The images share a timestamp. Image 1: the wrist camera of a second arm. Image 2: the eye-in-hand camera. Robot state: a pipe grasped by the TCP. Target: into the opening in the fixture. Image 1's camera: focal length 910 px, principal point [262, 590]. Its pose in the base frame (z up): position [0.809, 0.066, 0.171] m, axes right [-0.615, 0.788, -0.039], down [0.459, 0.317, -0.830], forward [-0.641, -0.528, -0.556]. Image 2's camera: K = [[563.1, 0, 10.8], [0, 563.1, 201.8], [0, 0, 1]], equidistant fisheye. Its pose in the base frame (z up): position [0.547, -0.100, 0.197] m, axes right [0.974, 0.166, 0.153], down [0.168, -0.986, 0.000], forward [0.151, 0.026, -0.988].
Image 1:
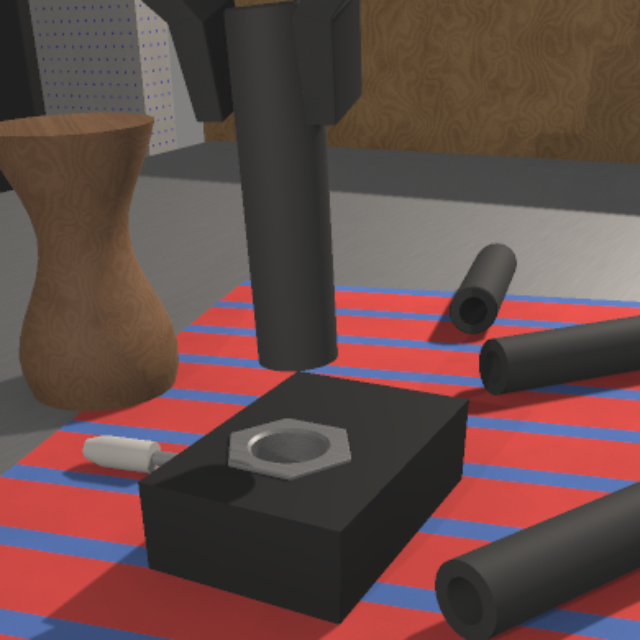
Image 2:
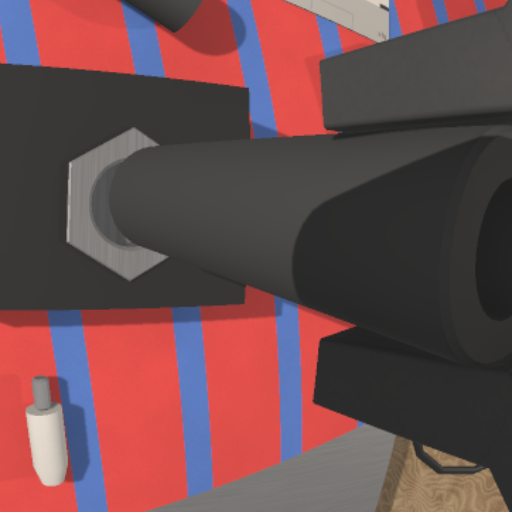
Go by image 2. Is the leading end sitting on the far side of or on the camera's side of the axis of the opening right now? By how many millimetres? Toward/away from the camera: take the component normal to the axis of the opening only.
camera's side, 4.4 mm
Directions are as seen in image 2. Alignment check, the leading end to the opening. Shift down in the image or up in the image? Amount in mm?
down, 1.6 mm
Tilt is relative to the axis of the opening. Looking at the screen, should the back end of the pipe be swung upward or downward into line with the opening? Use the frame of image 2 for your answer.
upward
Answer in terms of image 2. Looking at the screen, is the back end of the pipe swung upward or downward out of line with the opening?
downward
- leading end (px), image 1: [298, 358]
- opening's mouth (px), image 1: [288, 444]
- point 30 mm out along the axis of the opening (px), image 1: [286, 350]
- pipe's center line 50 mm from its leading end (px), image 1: [284, 174]
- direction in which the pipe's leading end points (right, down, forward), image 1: [0.10, 0.84, 0.53]
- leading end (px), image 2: [157, 197]
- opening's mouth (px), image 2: [133, 204]
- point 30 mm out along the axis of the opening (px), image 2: [181, 204]
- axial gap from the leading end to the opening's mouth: 26.4 mm
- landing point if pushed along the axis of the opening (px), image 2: [118, 198]
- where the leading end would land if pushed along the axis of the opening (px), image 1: [299, 440]
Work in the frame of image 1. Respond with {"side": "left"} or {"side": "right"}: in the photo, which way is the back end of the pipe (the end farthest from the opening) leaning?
{"side": "left"}
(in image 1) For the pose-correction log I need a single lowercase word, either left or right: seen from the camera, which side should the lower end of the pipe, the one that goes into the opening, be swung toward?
left
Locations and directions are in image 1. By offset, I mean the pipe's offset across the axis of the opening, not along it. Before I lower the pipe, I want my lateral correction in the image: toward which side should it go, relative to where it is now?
The left.
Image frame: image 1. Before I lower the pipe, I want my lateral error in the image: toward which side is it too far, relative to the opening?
The right.
